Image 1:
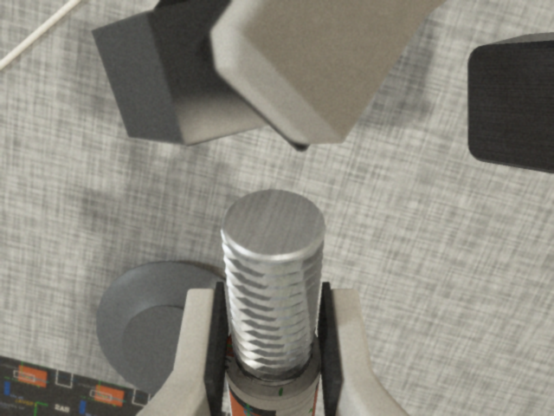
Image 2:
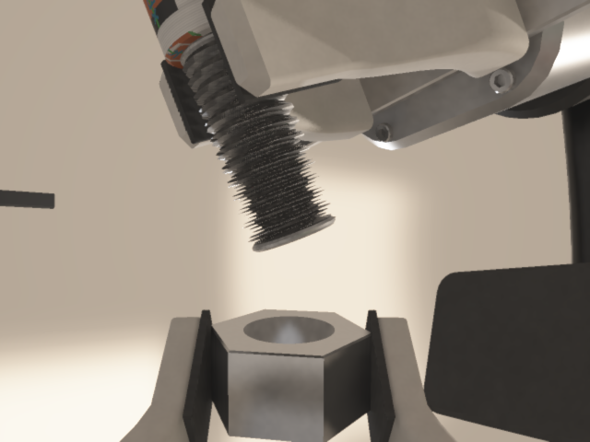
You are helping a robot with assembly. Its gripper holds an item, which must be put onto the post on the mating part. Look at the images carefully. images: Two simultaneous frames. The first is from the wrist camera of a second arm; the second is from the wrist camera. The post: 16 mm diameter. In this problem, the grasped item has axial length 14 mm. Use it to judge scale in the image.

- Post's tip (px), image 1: [273, 219]
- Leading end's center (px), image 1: [238, 111]
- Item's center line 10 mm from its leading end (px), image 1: [219, 33]
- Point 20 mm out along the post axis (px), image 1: [273, 94]
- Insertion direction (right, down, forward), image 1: [0.00, 0.76, 0.64]
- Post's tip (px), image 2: [294, 237]
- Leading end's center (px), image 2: [289, 328]
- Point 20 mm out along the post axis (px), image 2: [334, 342]
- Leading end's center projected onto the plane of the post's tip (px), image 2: [259, 249]
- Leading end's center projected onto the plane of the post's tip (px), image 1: [243, 198]
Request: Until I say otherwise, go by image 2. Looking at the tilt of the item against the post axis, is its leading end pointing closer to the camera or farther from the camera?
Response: Closer
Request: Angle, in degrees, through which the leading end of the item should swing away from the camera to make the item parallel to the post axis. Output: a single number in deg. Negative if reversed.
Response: +2.4
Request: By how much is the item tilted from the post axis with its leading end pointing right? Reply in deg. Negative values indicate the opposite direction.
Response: +20.6
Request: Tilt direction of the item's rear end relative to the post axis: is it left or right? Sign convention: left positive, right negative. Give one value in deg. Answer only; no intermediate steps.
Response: +20.6
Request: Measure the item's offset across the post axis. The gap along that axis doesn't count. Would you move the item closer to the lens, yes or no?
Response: Yes
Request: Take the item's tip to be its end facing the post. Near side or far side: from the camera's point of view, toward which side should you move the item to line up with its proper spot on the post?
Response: Near side
